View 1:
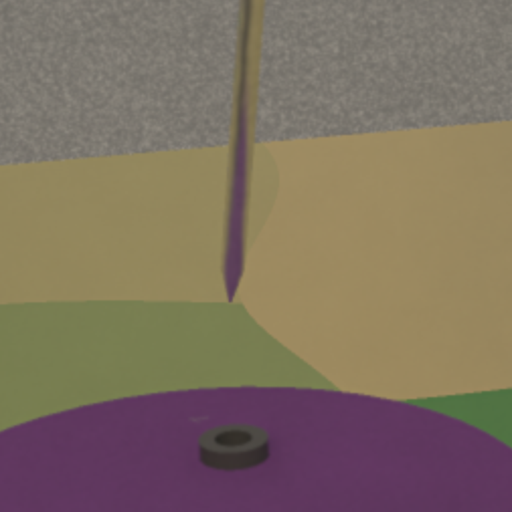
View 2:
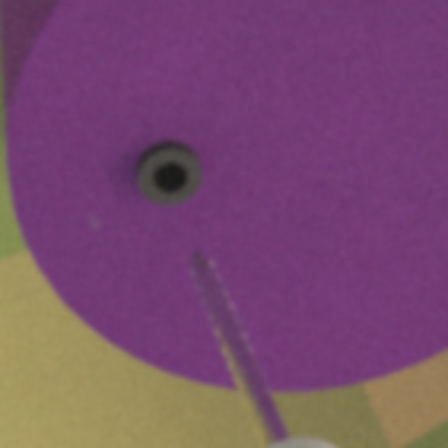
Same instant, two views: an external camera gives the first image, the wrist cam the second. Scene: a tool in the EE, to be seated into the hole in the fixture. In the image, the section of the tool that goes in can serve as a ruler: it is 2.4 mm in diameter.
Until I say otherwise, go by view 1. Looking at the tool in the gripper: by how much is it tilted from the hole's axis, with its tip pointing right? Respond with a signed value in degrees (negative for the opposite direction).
-7

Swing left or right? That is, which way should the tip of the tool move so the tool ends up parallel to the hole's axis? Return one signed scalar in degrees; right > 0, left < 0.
7

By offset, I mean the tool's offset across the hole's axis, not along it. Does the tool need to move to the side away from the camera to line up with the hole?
Yes

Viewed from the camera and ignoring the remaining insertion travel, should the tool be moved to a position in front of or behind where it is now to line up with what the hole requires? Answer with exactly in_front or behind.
behind

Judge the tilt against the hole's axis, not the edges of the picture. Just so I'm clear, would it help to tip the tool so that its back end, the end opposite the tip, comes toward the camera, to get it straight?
No

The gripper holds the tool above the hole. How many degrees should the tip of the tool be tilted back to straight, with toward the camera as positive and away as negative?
+6°

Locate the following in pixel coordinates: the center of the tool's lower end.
(230, 301)

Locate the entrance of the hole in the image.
(233, 438)

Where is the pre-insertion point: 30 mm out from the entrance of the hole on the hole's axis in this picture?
(214, 151)

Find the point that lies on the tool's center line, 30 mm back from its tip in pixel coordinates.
(250, 18)

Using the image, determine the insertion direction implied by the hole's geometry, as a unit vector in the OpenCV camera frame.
[0.06, 0.97, 0.23]

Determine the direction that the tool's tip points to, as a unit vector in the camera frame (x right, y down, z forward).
[-0.06, 0.94, 0.33]

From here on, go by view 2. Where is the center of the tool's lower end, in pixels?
(195, 251)

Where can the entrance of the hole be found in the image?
(170, 177)

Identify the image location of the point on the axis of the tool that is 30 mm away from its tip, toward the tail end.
(263, 412)

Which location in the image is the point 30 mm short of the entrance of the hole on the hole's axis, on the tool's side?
(206, 357)

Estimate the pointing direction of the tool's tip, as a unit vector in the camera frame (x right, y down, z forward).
[-0.12, -0.20, 0.97]

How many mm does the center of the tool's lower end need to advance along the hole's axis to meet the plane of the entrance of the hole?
14.8 mm

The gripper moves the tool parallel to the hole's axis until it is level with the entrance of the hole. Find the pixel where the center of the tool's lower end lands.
(177, 170)

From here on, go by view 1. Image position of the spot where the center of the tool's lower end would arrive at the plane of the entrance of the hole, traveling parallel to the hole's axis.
(239, 442)
